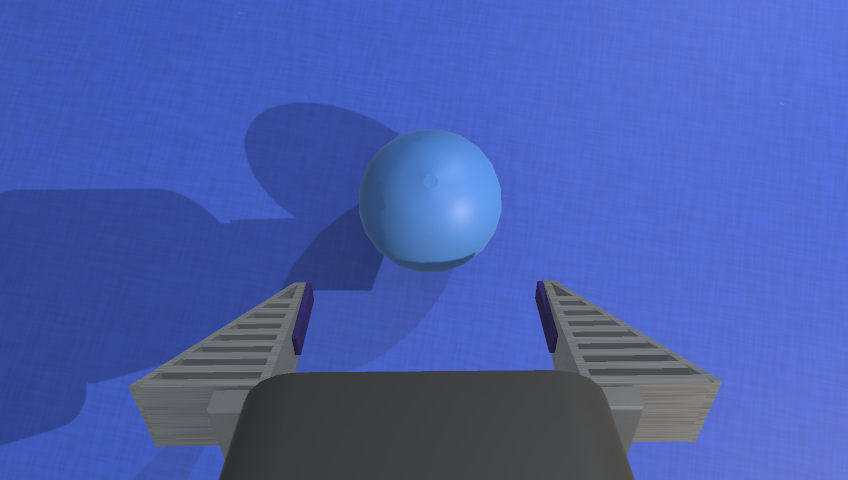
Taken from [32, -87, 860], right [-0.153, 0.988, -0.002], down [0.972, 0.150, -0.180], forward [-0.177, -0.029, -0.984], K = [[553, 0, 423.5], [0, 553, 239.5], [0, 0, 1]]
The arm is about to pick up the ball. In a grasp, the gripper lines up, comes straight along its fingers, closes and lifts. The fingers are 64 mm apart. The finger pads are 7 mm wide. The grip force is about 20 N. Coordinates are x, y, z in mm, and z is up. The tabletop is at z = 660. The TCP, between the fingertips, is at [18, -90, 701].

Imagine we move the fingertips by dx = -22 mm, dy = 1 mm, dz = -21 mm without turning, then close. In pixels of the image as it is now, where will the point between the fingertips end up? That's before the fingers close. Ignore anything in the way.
[436, 230]

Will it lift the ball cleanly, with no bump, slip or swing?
Yes.

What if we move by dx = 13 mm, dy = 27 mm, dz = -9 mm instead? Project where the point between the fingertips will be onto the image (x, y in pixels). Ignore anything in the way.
[508, 350]

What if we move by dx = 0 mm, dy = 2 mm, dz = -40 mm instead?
[430, 301]

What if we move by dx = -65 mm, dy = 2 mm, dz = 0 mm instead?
[461, 82]

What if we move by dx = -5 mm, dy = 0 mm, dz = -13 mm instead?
[426, 278]
